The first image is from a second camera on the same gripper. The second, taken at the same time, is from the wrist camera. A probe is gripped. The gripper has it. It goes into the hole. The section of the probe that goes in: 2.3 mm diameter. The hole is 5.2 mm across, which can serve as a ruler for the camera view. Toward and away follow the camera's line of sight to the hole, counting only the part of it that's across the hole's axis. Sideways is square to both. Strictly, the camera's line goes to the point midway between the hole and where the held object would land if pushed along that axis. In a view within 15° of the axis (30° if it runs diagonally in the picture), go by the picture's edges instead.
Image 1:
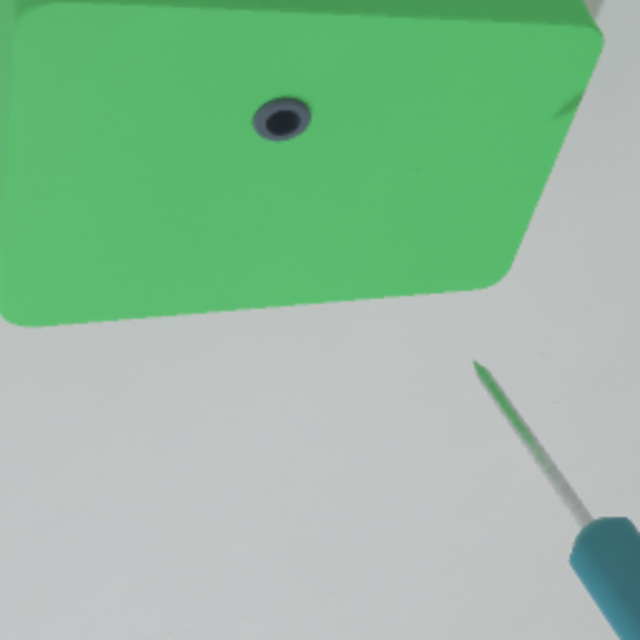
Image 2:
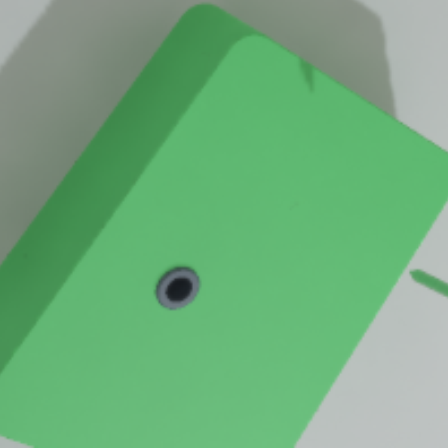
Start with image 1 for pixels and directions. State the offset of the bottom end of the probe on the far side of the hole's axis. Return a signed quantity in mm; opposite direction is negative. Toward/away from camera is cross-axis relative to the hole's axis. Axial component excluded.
32.6
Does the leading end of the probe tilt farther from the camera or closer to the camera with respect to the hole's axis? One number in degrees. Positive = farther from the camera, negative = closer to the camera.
4.7
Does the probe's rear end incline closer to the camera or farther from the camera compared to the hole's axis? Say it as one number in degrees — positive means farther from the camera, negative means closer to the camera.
-4.7
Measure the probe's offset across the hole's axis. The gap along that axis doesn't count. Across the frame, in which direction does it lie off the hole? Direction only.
right
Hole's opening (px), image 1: [283, 122]
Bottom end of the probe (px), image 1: [473, 360]
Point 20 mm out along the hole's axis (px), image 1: [315, 218]
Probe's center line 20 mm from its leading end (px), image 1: [534, 448]
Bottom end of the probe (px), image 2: [410, 271]
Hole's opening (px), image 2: [179, 289]
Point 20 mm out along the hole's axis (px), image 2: [210, 331]
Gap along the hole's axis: 30.8 mm
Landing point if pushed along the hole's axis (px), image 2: [345, 217]
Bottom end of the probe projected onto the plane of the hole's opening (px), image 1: [417, 221]
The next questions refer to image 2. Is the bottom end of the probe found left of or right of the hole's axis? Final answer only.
Right
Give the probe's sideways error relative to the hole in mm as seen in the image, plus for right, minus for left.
+32.0 mm
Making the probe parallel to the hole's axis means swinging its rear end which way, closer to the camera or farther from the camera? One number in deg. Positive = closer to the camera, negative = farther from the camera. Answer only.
-10.1
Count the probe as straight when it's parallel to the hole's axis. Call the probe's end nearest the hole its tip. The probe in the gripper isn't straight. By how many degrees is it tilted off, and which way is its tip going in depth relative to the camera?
10.1°, tip away from the camera
